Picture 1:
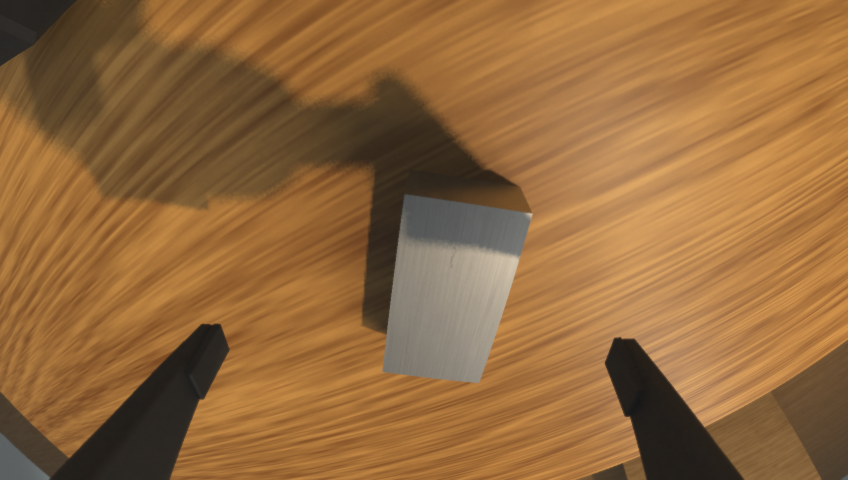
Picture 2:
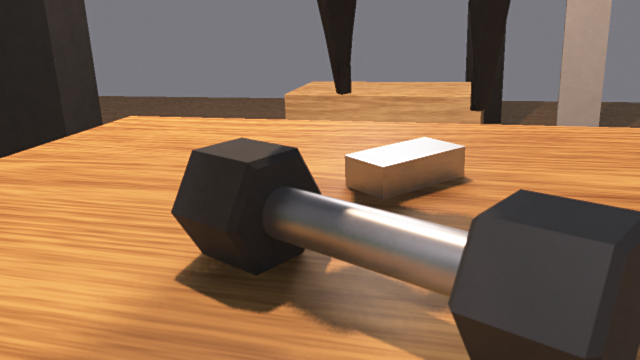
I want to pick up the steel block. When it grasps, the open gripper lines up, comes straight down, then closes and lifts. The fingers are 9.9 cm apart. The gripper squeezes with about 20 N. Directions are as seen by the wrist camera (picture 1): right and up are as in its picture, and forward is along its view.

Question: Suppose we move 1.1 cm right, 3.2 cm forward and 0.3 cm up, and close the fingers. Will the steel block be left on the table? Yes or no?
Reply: Yes

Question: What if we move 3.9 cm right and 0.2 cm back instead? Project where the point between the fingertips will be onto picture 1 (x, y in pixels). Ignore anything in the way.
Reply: [573, 348]

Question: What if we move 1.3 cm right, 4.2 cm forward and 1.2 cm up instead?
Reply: [455, 283]

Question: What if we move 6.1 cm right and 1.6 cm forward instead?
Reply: [619, 328]
